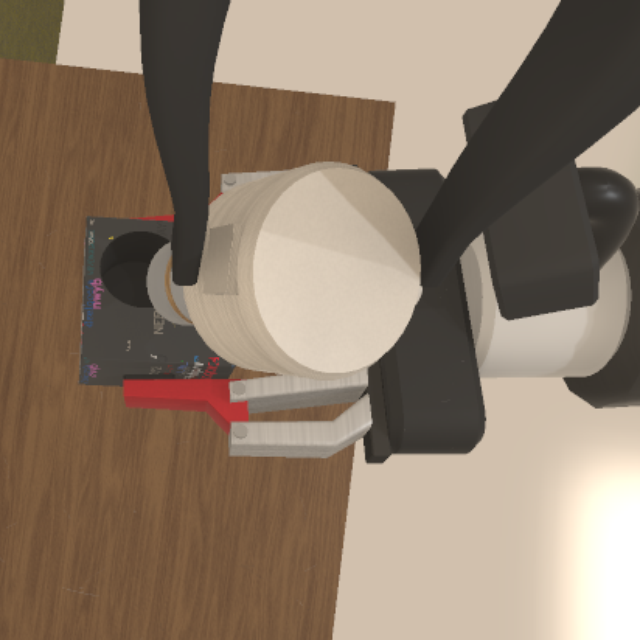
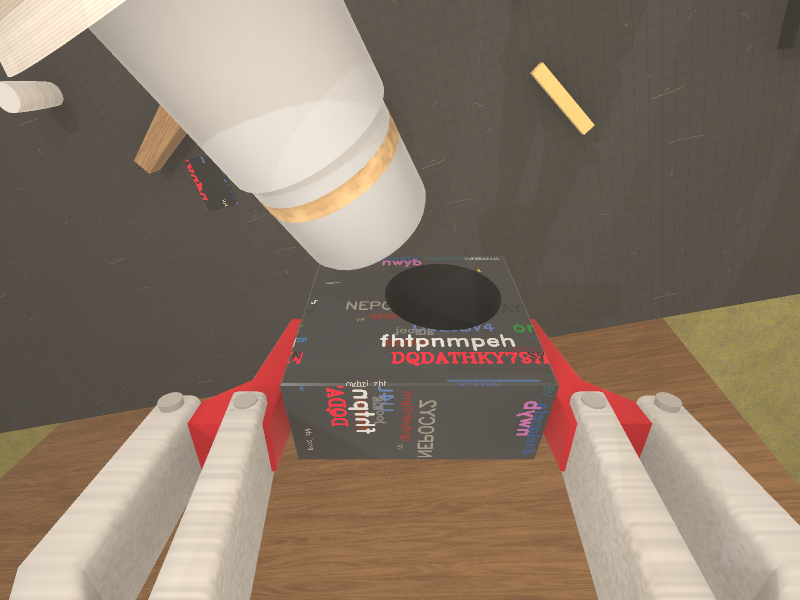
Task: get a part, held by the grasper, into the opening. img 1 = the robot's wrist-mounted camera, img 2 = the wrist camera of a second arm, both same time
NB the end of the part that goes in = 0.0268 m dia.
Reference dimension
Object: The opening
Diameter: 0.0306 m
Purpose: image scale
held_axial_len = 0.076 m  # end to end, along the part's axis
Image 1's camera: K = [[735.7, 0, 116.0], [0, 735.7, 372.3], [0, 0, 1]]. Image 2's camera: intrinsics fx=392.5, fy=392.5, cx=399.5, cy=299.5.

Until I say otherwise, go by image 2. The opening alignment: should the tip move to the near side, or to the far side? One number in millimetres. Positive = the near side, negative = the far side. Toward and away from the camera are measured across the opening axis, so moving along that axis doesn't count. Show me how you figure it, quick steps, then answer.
Image 2: tip at (366, 219), opening at (442, 293)
Image 1: tip at (184, 282), opening at (143, 268)
Let g be the gap along the axis, d the offset away from image 2's camera, and s the offset to the right in image 2
s ≈ -17.8 mm
In image 2 it looks 13.9 mm out along the axis: 0.83 g + 0.56 d + 0.06 s = 13.9
In image 1 it looks 13.5 mm across the axis (right is positive): -0.99 d - 0.16 s = 13.5
Solving: g = 25.3 mm, d = -10.8 mm
=> -10.8

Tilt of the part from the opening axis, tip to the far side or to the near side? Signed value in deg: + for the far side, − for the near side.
20

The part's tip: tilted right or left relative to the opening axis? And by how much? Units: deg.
23° right

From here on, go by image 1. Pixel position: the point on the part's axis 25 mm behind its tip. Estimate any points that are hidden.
(224, 279)

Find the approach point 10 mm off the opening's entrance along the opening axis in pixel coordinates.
(146, 254)

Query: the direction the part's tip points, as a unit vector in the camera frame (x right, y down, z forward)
[-0.36, -0.08, 0.93]

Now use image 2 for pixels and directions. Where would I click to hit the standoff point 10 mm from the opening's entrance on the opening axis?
(445, 260)

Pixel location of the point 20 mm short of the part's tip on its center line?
(311, 138)

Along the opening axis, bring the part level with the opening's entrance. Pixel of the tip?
(372, 317)

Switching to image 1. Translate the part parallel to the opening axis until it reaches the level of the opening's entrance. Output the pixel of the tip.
(172, 316)

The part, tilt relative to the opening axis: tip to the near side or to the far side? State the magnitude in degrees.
20° to the far side

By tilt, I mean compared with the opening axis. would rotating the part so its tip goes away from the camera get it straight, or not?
no
